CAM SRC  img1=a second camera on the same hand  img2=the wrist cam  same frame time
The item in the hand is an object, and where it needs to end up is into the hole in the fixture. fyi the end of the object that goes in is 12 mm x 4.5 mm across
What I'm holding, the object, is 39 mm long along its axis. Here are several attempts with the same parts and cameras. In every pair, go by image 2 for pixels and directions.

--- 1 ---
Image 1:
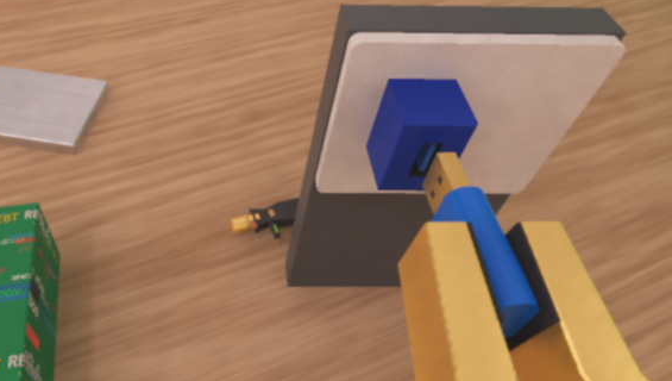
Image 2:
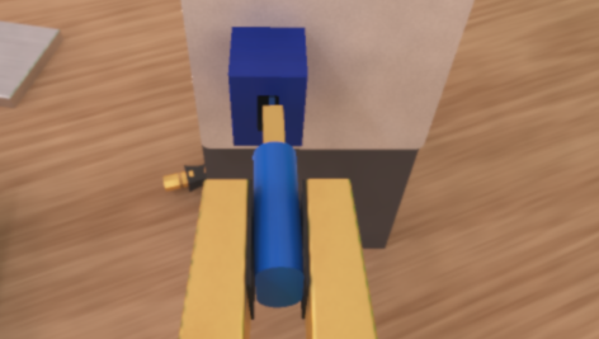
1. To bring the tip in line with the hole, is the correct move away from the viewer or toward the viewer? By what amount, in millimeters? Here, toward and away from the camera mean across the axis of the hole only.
Away, 2.1 mm
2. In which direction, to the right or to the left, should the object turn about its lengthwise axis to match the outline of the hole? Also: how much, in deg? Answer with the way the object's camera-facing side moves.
Right, 1°
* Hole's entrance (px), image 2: (267, 114)
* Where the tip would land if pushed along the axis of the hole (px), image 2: (273, 108)
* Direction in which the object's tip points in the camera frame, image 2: [-0.04, -0.75, 0.67]
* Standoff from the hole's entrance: 4.6 mm

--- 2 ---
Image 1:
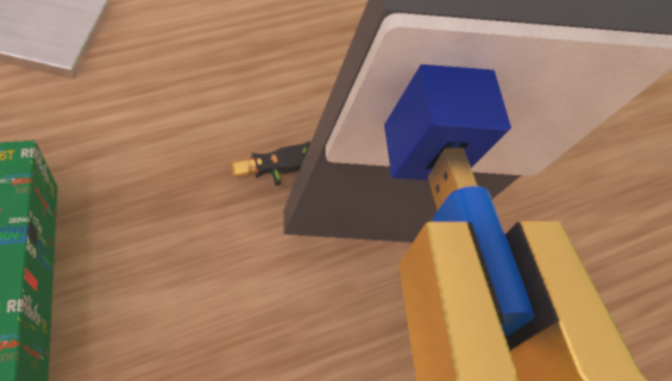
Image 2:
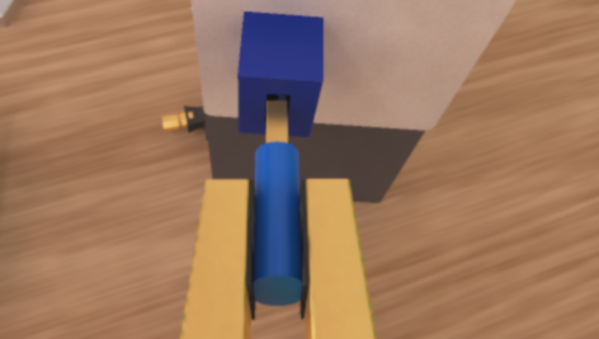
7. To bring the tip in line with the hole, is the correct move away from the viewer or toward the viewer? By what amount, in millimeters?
Toward, 1.5 mm
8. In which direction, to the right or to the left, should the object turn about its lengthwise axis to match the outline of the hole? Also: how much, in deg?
Right, 4°
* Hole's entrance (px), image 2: (277, 109)
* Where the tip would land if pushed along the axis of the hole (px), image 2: (277, 113)
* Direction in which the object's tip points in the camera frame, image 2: [-0.01, -0.81, 0.59]
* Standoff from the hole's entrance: 0.8 mm

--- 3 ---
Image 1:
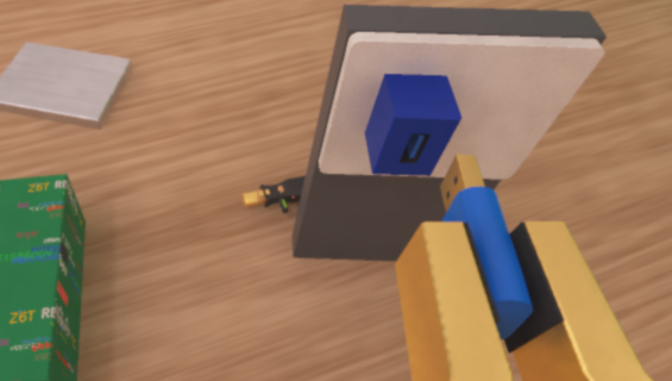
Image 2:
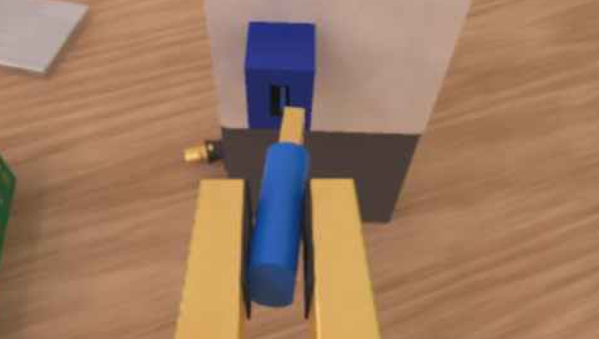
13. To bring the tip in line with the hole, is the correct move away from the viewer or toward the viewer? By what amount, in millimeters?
Away, 10.8 mm
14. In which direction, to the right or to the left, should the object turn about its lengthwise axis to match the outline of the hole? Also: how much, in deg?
0°
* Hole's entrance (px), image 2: (279, 101)
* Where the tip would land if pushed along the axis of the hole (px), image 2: (295, 73)
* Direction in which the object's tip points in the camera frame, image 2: [0.12, -0.72, 0.68]
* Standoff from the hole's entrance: 16.0 mm

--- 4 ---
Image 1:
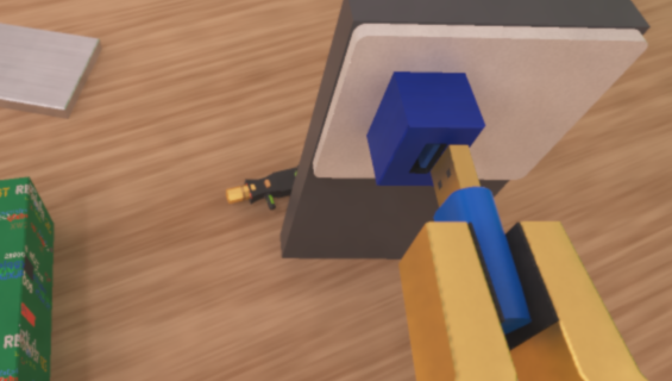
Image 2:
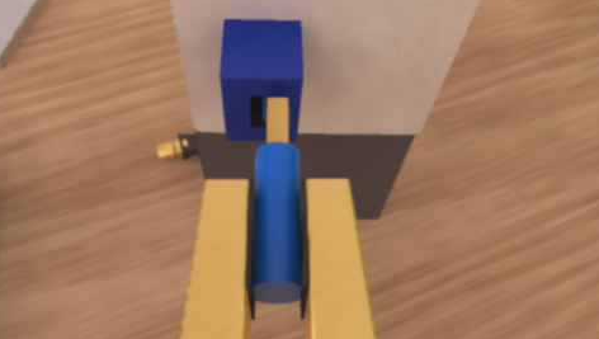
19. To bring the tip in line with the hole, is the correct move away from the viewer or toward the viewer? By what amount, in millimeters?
Away, 2.7 mm
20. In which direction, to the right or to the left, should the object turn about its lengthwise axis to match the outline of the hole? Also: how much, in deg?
Right, 2°
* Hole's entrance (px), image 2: (261, 112)
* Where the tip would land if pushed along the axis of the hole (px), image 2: (277, 105)
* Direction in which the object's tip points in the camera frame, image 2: [0.00, -0.85, 0.52]
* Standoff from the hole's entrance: 1.7 mm

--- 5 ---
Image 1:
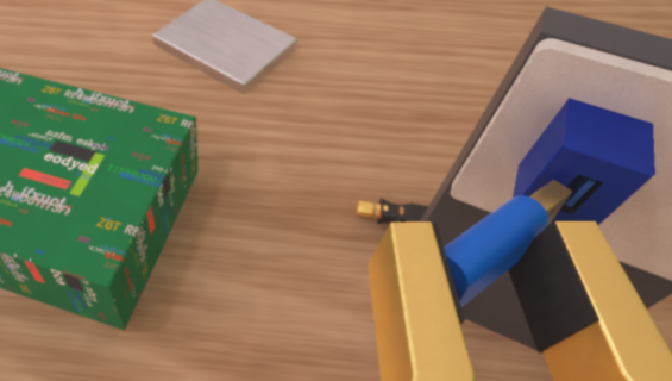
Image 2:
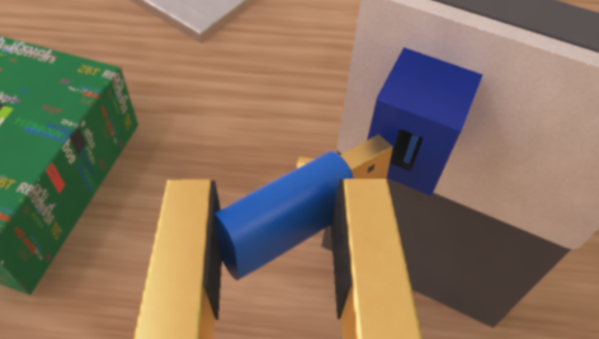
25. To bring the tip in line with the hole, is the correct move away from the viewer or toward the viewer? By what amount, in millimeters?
Toward, 2.4 mm
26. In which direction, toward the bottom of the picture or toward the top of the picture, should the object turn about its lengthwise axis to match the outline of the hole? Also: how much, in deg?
Down, 6°
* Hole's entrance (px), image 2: (405, 150)
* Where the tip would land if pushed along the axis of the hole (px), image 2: (386, 149)
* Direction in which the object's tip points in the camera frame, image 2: [0.82, -0.39, 0.41]
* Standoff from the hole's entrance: 2.7 mm

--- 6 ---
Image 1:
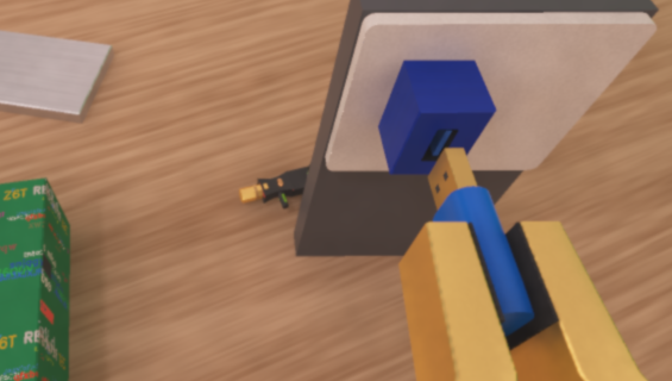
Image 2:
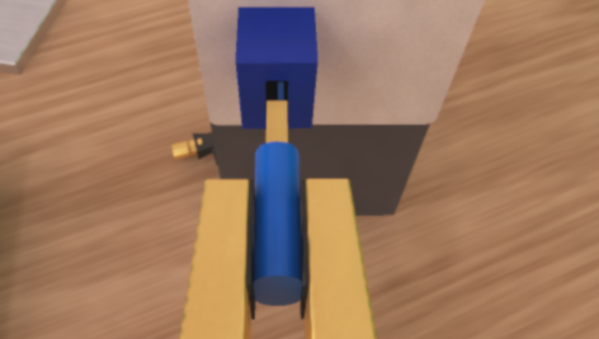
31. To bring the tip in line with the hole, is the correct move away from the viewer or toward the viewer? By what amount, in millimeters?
0.0 mm
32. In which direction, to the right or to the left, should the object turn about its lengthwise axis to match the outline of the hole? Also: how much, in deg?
0°
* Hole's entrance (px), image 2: (276, 98)
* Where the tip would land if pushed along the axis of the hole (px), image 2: (276, 98)
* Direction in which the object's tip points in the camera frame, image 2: [-0.01, -0.81, 0.59]
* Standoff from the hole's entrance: 5.1 mm
